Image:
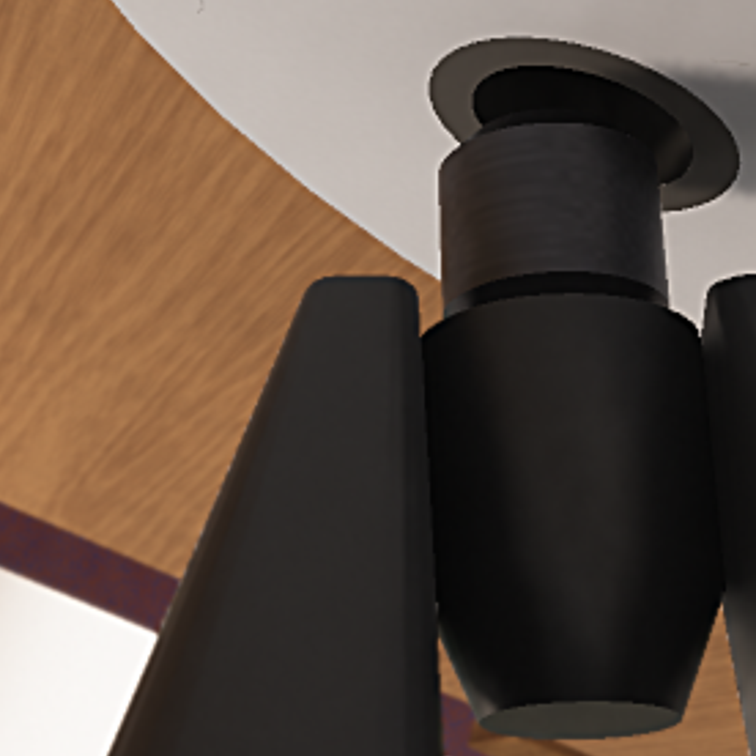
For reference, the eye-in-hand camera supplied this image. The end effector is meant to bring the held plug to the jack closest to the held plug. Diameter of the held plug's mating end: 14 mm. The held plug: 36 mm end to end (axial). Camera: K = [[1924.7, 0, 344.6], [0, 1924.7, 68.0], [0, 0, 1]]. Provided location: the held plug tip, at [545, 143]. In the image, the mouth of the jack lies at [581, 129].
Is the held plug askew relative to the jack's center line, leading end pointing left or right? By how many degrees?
left, 19°
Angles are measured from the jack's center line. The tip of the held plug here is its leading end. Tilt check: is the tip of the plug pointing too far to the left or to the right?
left
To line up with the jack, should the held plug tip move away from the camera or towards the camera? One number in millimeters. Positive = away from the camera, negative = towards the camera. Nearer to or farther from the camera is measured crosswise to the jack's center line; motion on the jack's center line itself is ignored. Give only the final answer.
-0.1
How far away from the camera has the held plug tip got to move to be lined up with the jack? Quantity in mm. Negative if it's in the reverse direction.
-0.1
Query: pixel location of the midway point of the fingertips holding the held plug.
[557, 358]
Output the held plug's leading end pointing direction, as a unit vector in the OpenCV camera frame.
[0.00, -0.87, 0.49]
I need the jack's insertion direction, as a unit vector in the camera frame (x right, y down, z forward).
[0.32, -0.82, 0.47]
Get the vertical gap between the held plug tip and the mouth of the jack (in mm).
1.7 mm
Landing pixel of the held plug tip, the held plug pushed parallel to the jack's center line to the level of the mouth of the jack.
[552, 121]
